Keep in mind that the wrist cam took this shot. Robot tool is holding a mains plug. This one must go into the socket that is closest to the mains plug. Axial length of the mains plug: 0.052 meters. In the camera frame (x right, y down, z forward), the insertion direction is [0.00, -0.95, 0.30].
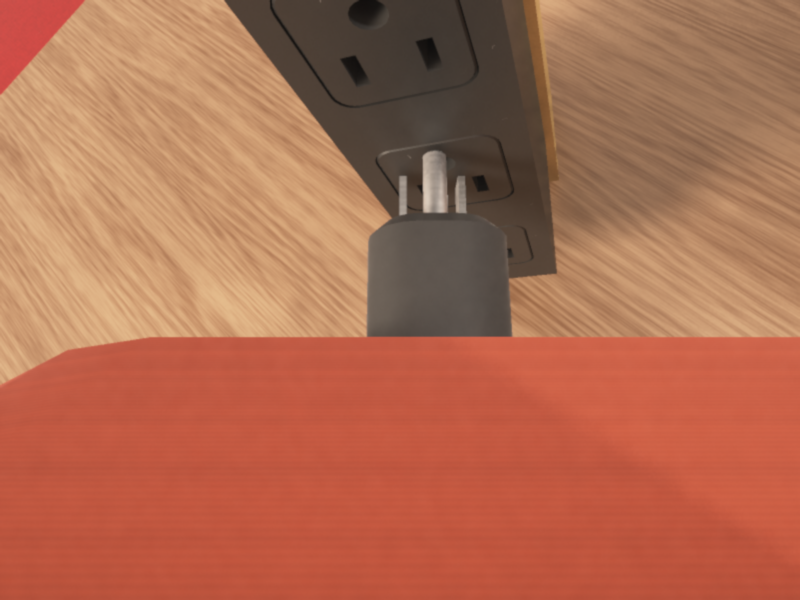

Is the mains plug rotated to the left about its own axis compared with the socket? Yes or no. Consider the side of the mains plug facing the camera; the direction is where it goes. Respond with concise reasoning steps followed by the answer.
Across its leading end, its midline runs from [399, 169] to [465, 169]
Matched to the socket, that would run from [401, 175] to [465, 164]
So it's rolled about 18° to the right
Answer: No

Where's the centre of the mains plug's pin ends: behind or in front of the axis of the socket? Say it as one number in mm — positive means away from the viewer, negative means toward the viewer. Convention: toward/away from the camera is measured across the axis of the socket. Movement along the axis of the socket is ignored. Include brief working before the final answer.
Leading end at [432, 169], socket at [448, 177]
Gap along the axis ≈ 0.8 mm
Pushed straight in, it lands at [432, 166]
Its miss has a component of 11.5 px toward the viewer
Scale that way ≈ 2.32 px/mm
Offset = 11.5 / 2.32 = 5.0 mm
Answer: -5.0

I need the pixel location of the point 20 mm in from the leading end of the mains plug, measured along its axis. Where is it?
[434, 256]

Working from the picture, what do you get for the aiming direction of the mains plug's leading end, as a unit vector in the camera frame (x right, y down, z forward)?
[0.00, -0.95, 0.30]

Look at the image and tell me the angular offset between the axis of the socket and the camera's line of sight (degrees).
61 deg

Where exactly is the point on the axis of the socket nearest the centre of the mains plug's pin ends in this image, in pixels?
[448, 180]
